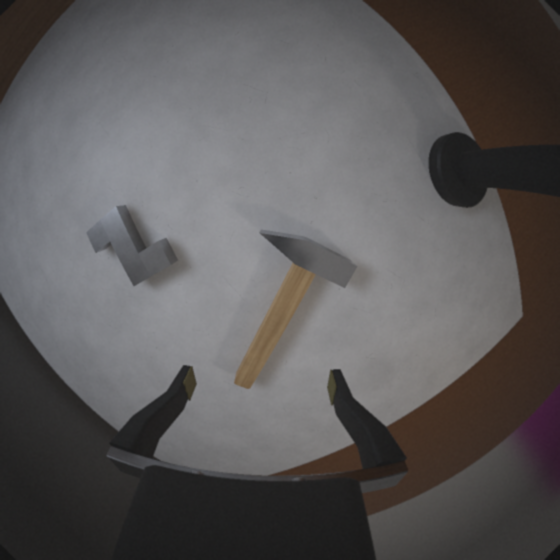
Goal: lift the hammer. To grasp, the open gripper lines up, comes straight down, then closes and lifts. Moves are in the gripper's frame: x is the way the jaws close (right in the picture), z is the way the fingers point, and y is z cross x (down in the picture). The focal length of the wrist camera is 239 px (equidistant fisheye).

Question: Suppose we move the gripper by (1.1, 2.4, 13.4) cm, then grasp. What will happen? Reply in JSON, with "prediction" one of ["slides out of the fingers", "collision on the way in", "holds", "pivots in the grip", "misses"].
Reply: {"prediction": "pivots in the grip"}

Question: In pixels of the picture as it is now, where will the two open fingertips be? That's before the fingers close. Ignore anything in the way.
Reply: (244, 311) and (314, 311)

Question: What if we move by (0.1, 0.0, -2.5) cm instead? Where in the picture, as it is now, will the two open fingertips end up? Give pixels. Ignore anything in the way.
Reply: (183, 406) and (337, 411)

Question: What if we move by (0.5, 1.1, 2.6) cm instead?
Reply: (215, 363) and (327, 364)
